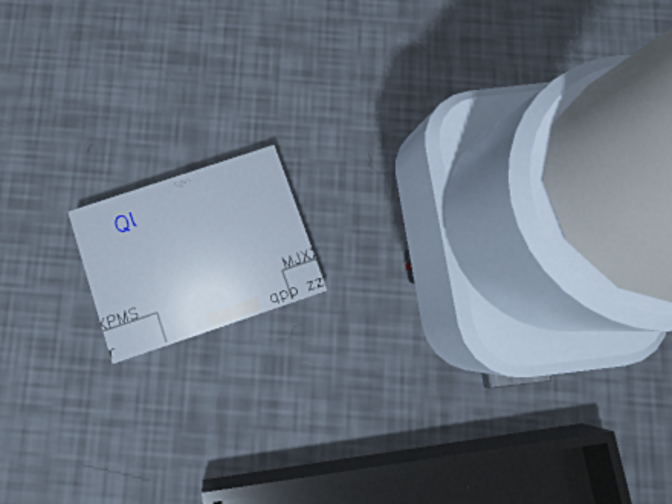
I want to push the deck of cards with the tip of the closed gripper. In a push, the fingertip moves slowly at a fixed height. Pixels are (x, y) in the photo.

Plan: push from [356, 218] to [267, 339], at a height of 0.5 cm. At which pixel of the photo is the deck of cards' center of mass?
[196, 253]

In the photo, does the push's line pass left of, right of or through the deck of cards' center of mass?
Right of it

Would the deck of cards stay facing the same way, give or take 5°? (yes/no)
no
